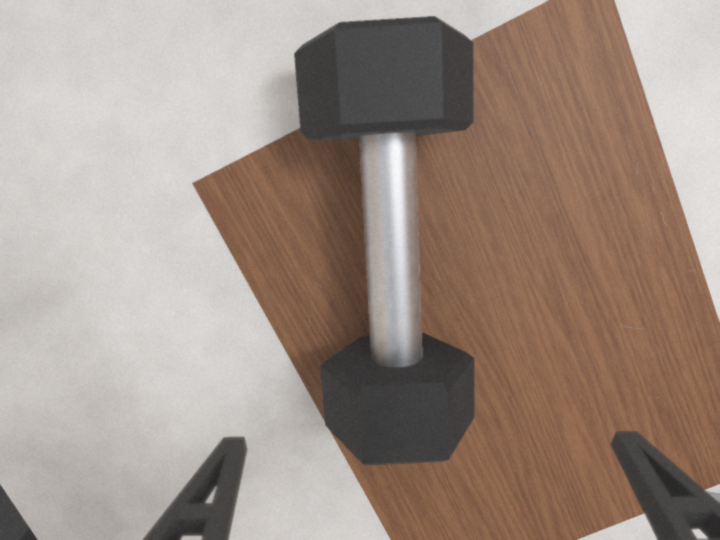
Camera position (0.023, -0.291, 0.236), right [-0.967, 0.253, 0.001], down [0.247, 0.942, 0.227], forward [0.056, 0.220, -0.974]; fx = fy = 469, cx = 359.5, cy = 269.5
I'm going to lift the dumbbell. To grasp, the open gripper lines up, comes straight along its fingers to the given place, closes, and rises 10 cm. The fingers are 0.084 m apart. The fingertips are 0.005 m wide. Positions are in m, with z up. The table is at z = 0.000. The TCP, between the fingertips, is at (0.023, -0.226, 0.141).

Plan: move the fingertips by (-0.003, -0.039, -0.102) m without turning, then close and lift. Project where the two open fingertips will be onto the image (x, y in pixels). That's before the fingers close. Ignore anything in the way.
(280, 221) and (479, 218)

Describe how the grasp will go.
It slips out of the fingers as they lift.
